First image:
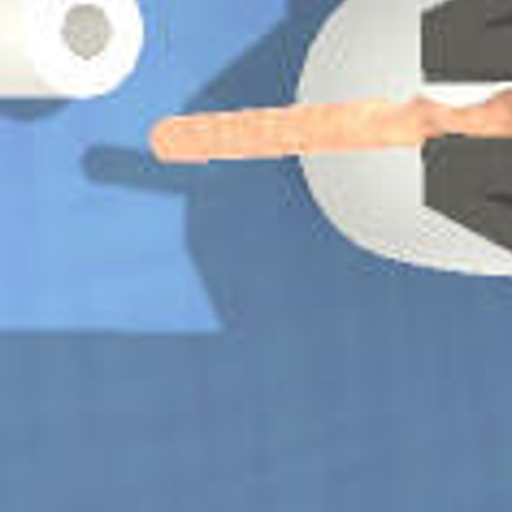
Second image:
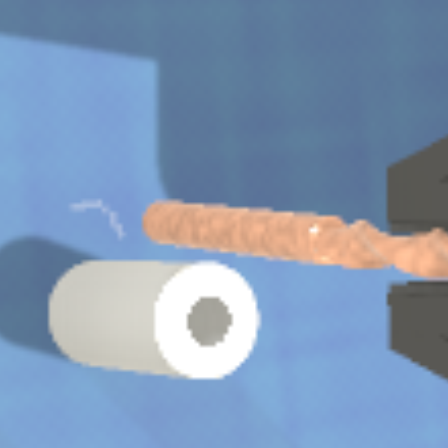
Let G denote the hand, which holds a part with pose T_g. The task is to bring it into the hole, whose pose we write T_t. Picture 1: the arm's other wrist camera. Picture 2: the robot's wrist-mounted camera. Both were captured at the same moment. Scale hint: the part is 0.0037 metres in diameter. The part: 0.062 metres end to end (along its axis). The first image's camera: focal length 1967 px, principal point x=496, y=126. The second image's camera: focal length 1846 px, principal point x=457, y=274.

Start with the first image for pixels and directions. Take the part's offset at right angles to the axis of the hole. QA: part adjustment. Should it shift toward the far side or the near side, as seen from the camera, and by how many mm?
Near side, 6 mm
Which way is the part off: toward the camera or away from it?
Away from the camera, 6 mm.
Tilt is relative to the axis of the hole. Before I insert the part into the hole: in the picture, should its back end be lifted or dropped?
Dropped
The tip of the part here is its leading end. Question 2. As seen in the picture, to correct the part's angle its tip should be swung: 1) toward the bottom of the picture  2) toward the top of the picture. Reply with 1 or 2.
2
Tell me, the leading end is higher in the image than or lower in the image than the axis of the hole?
lower
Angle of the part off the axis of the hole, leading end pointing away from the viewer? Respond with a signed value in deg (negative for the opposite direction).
-1
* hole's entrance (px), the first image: x=86, y=30
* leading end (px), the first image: x=167, y=140
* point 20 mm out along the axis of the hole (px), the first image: x=226, y=24
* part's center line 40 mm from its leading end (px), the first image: x=494, y=115
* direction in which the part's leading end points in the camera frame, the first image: [-0.66, 0.05, 0.75]
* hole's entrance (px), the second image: x=209, y=321
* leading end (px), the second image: x=159, y=222
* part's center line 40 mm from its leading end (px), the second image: x=424, y=251
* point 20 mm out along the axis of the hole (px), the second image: x=330, y=329
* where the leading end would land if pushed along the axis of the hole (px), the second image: x=148, y=222
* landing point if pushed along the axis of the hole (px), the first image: x=153, y=139
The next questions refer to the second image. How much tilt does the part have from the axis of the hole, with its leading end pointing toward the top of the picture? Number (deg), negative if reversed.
3
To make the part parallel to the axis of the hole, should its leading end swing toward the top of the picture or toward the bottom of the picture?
down
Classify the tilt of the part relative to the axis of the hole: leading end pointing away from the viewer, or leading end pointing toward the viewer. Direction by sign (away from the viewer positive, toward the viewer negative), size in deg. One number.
0
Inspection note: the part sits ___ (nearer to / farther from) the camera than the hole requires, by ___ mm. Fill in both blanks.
Nearer to, 6 mm
